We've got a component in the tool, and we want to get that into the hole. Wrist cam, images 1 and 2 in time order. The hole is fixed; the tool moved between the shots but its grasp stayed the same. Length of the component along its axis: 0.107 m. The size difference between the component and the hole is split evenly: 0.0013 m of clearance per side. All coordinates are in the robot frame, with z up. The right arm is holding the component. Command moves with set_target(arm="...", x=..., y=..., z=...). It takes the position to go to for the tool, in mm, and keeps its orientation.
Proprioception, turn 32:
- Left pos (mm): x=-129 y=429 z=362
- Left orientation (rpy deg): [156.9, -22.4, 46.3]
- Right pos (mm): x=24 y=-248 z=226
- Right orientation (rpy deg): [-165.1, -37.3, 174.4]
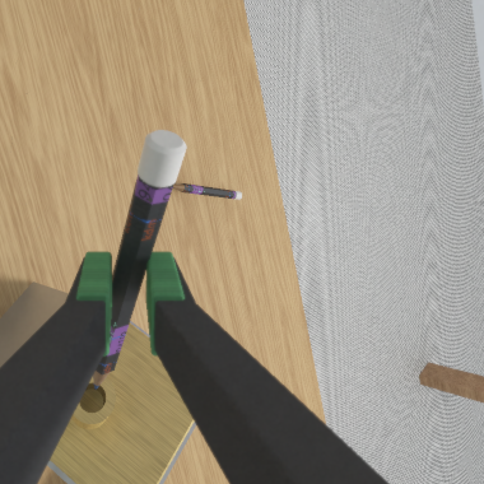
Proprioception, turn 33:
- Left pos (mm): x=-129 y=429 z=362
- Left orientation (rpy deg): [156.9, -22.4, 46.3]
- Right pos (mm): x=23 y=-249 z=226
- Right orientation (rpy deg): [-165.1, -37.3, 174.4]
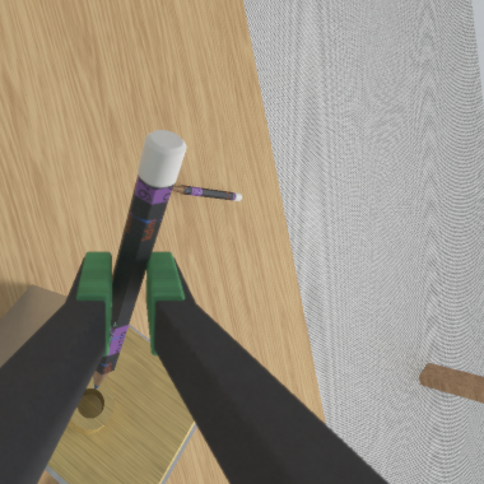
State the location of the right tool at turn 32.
x=24 y=-248 z=226
